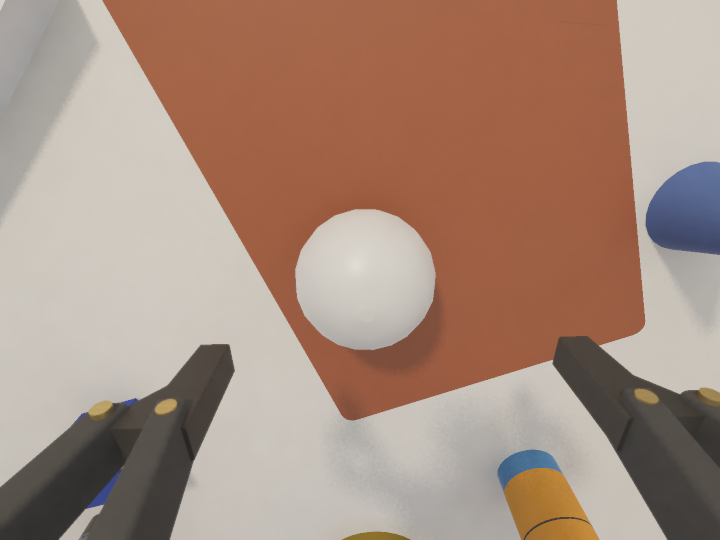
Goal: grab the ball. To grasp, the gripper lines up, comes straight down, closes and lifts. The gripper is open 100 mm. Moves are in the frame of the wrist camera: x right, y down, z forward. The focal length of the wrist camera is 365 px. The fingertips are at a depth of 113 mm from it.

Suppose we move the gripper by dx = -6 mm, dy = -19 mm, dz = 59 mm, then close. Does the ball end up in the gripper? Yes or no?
Yes

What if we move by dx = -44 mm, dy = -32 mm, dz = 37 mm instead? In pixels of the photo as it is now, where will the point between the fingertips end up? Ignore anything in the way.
[278, 255]

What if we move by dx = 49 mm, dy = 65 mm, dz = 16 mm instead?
[528, 529]

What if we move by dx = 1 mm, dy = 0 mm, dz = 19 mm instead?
[392, 342]
